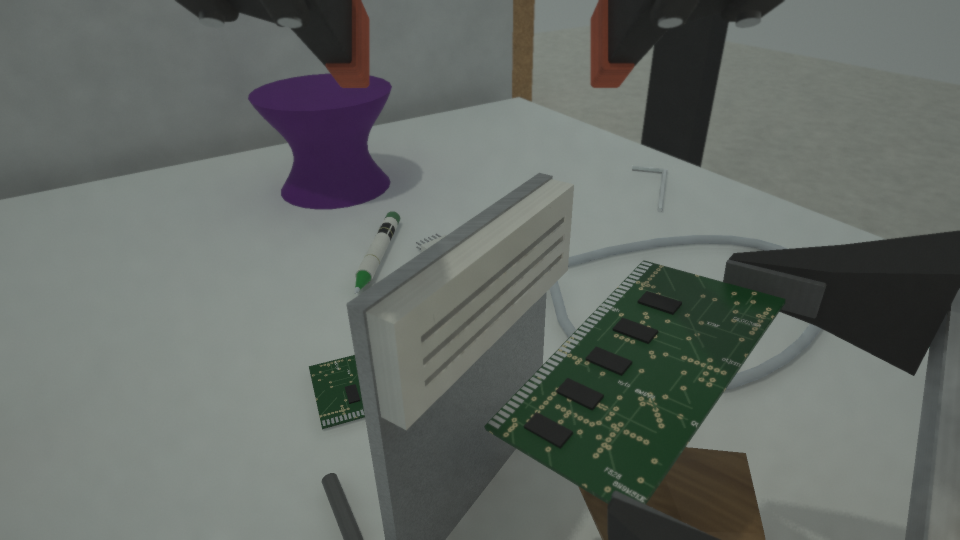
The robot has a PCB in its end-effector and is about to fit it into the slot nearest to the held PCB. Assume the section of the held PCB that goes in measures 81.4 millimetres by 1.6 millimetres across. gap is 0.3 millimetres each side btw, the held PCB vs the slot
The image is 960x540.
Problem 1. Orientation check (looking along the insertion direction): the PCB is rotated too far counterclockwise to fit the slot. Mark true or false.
True
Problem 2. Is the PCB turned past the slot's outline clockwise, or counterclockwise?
counterclockwise
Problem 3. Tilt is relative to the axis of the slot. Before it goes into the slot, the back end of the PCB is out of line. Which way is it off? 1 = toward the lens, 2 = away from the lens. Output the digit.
1
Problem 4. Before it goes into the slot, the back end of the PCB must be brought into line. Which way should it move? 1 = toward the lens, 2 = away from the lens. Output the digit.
2
